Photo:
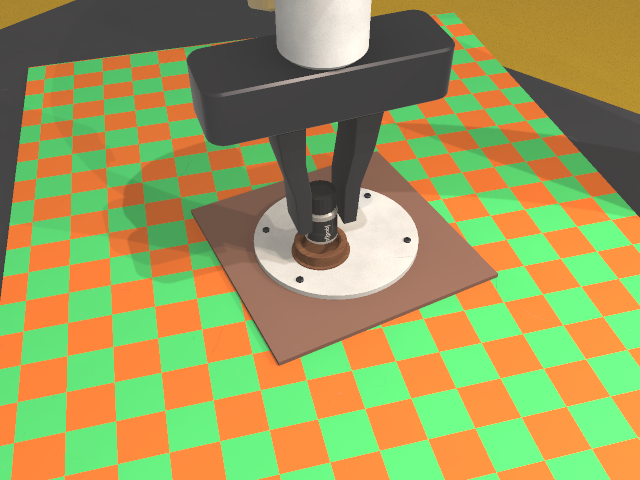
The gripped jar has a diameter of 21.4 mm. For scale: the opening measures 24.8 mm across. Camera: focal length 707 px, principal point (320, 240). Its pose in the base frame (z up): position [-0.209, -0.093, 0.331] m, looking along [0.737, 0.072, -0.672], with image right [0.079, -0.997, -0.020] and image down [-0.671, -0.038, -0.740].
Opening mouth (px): (320, 239)
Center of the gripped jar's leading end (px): (321, 235)
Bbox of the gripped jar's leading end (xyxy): [308, 226, 334, 244]
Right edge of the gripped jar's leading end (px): (334, 235)
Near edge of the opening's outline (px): (320, 252)
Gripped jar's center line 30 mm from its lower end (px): (320, 200)
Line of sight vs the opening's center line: 48°
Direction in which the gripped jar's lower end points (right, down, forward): [0.02, 0.74, 0.67]
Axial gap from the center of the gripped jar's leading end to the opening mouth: 5.0 mm
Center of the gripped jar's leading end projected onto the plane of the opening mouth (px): (321, 241)
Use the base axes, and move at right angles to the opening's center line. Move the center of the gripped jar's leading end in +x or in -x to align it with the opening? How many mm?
+x, 1.4 mm
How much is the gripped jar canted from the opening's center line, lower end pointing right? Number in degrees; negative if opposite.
0
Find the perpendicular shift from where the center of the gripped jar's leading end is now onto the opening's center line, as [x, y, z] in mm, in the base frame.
[1.4, 0.7, 0.0]
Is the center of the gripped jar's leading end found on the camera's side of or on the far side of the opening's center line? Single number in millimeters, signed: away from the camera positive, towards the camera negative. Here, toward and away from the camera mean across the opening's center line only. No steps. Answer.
-1.5
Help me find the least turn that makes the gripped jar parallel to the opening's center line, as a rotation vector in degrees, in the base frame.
[0, 0, 0]
